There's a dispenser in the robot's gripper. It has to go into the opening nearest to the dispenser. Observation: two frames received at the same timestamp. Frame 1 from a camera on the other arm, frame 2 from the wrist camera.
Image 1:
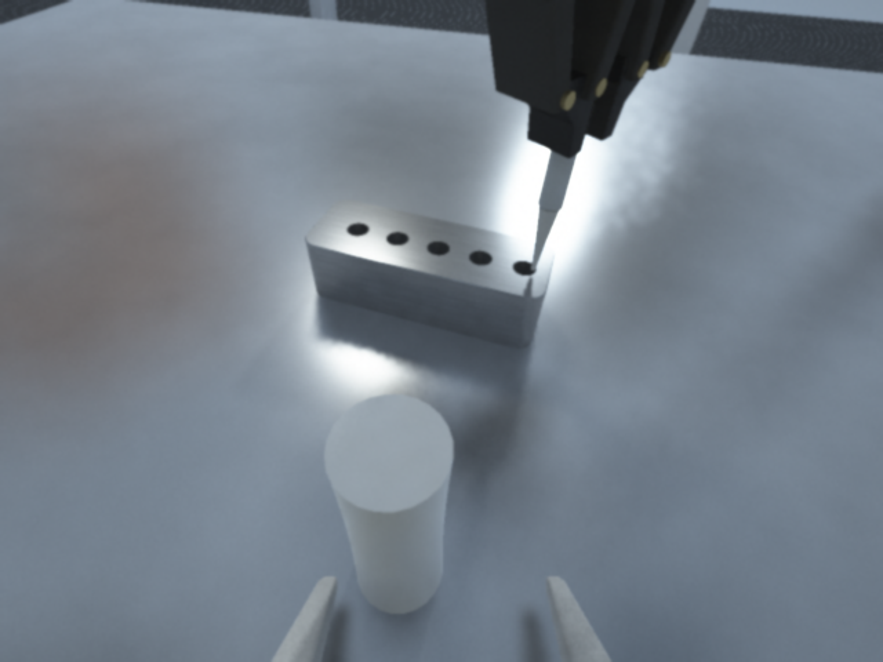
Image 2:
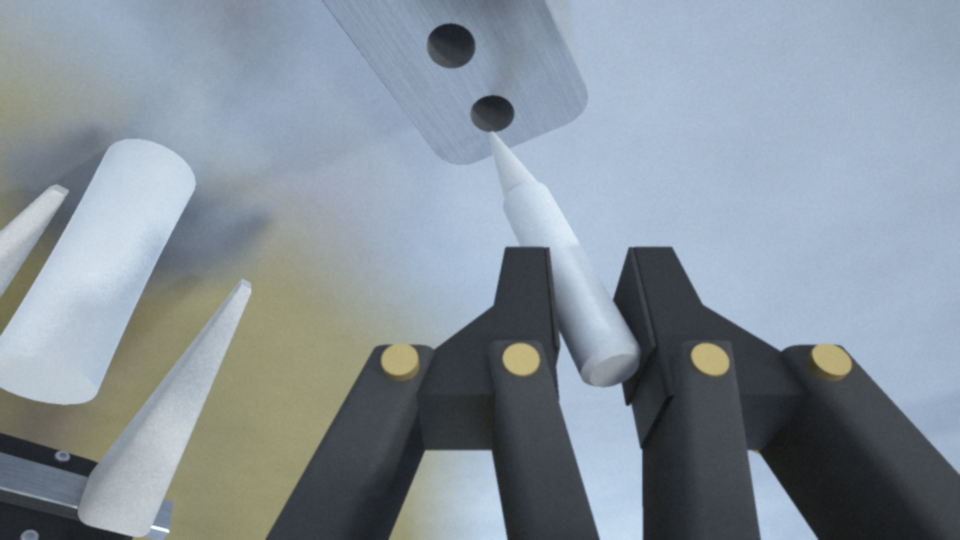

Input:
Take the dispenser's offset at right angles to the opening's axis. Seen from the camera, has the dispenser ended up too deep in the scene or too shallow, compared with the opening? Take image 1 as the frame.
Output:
Too shallow
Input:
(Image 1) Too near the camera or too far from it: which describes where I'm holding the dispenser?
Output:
Too near the camera.
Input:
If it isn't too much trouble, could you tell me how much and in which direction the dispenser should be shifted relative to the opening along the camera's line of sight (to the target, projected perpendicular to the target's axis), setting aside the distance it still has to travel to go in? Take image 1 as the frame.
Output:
2.1 mm away from the camera
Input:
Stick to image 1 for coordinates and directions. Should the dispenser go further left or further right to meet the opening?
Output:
left
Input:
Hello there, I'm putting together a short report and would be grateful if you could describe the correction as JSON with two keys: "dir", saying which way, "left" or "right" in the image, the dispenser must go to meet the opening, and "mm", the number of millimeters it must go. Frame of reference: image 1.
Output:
{"dir": "left", "mm": 3.5}
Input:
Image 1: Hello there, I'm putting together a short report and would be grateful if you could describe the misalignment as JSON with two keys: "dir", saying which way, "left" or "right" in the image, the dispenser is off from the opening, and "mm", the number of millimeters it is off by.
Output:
{"dir": "right", "mm": 3.5}
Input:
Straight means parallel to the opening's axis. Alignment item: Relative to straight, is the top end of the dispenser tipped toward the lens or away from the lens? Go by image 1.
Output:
The top end is tipped 15° away from the lens.
